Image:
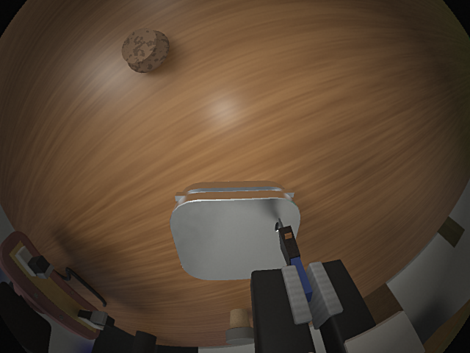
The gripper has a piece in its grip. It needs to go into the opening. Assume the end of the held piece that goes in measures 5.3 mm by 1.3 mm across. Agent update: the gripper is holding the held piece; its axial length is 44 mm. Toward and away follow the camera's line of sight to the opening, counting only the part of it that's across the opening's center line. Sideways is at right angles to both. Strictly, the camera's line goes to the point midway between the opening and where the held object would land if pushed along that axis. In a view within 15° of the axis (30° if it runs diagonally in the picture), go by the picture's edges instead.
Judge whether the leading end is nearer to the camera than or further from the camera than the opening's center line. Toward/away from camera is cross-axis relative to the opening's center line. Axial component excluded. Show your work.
Leading end at (279, 221), opening at (277, 226)
Gap along the axis ≈ 1.6 mm
Pushed straight in, it lands at (278, 220)
Its miss has a component of 5.5 px nearer to the camera
Scale that way ≈ 1.41 px/mm
Offset = 5.5 / 1.41 = 3.9 mm
Final answer: nearer
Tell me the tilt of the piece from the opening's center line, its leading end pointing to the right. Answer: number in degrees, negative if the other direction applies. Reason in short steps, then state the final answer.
Leading end at (279, 221)
30 mm back along its center line: (296, 267)
If it were straight, that would be at (300, 268)
The difference has a component of 3.5 px to the left
At about 2.73 px/mm, that's 3.5 / 2.73 = 1.3 mm
Its back end leans asin(1.3 / 30) = 2° that way, so its leading end points to the right
Final answer: 2
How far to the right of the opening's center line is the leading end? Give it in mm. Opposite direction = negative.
2.2
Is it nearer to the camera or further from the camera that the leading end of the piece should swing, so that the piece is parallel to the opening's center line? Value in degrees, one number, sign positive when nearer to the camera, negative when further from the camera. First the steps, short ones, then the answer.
Leading end at (279, 221)
30 mm back along its center line: (296, 267)
If it were straight, that would be at (300, 268)
The difference has a component of 2.4 px nearer to the camera
At about 1.32 px/mm, that's 2.4 / 1.32 = 1.8 mm
Its back end leans asin(1.8 / 30) = 3° that way, so its leading end points further from the camera
Final answer: 3
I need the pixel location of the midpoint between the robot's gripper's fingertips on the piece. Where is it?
(297, 274)
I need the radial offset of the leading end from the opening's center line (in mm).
4.5 mm
